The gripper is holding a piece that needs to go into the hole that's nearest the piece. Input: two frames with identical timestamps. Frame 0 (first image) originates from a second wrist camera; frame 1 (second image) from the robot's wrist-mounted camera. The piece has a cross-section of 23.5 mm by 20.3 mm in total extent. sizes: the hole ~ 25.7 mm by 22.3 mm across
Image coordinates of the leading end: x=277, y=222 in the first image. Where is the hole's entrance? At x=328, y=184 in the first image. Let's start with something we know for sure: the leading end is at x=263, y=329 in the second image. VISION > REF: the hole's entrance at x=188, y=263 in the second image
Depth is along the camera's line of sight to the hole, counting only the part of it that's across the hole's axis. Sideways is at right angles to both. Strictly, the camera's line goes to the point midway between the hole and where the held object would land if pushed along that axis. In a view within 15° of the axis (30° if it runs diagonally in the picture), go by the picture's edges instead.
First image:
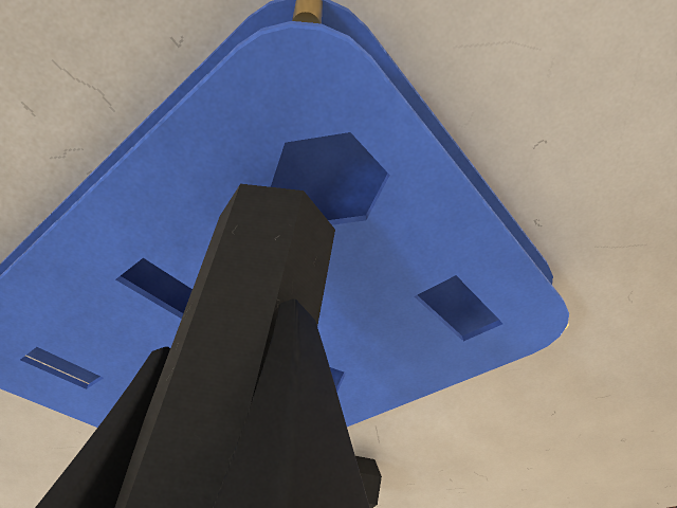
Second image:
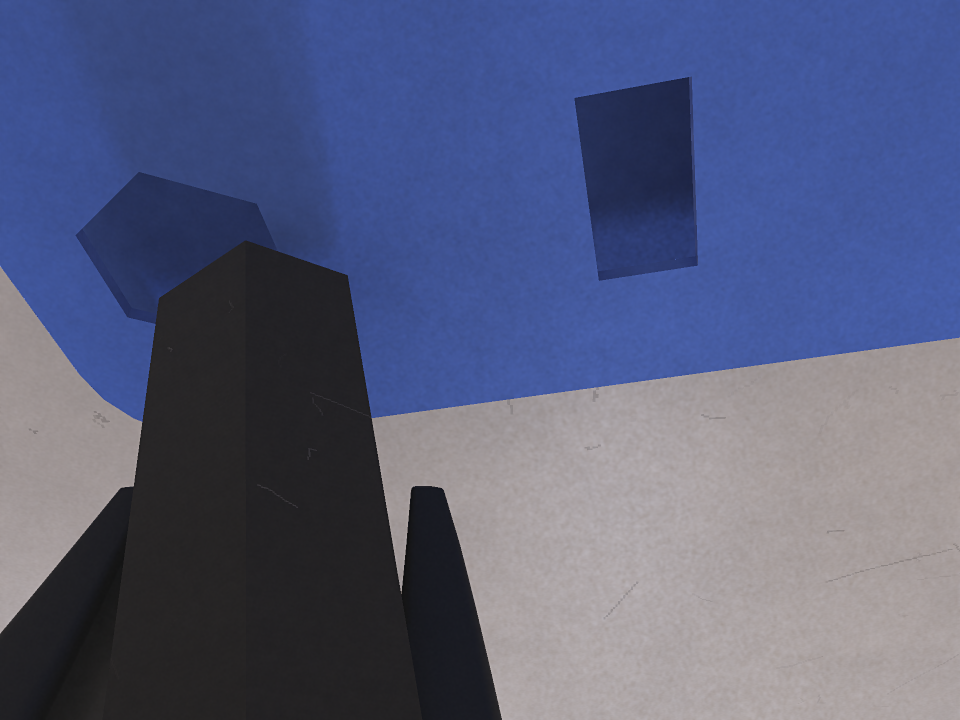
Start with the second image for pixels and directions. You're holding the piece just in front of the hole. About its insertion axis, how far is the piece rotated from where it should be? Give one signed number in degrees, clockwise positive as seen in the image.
+11°

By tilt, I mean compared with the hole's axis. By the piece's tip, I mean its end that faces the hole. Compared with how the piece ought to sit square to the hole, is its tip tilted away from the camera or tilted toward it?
Away from the camera

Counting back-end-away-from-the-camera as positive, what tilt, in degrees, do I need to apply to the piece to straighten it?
10 degrees

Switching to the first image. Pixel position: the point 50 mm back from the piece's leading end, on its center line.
x=200, y=497

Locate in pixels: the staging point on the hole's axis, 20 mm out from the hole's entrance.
x=326, y=250

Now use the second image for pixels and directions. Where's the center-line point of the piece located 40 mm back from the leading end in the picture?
x=272, y=626

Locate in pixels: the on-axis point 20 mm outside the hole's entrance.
x=141, y=382

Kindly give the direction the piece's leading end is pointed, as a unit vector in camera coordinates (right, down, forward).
[-0.21, -0.61, 0.76]

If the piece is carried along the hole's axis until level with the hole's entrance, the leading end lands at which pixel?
x=277, y=279

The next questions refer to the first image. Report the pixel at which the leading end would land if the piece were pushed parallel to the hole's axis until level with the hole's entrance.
x=280, y=195

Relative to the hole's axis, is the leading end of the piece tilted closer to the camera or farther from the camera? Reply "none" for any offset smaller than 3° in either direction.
Closer

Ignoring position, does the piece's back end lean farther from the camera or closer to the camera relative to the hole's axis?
Farther
